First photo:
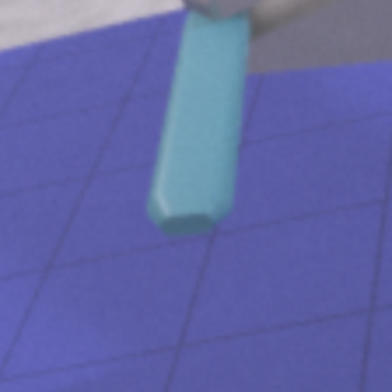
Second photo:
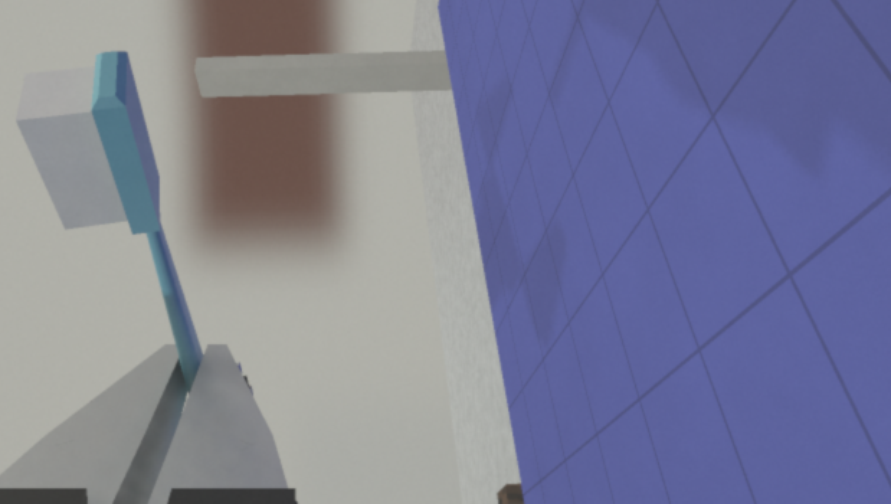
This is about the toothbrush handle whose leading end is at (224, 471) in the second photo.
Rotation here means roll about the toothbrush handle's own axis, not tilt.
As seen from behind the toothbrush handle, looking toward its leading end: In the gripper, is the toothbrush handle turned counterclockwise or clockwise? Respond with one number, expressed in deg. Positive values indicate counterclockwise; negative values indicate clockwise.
10
